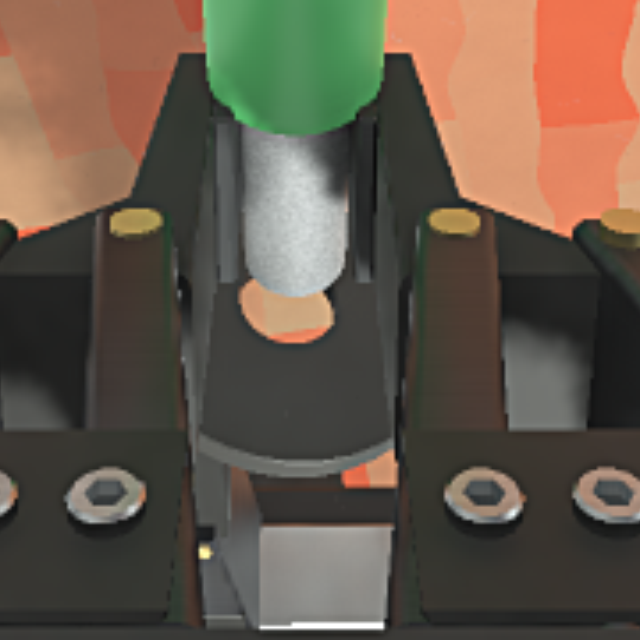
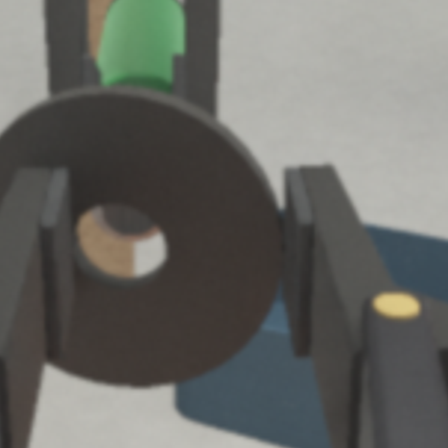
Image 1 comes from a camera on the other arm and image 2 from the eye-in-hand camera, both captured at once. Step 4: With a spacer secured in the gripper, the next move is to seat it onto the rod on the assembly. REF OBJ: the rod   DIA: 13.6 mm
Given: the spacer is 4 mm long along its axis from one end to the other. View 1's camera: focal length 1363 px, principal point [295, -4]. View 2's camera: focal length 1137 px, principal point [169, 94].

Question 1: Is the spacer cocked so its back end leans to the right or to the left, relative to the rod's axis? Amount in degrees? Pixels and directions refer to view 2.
10° left
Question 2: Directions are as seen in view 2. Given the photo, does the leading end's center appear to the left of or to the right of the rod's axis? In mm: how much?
0.8 mm left
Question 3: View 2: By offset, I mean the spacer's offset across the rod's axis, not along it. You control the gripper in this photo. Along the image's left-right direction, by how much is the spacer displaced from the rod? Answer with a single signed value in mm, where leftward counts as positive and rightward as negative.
+0.8 mm
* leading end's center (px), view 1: [289, 298]
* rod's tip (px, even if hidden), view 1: [295, 261]
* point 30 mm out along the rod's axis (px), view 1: [295, 370]
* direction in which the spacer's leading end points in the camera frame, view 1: [0.17, -0.68, -0.71]
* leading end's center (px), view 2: [123, 235]
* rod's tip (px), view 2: [131, 209]
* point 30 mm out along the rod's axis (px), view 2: [124, 303]
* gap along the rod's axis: 9.5 mm
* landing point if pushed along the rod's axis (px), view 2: [126, 209]
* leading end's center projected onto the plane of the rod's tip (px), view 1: [288, 261]
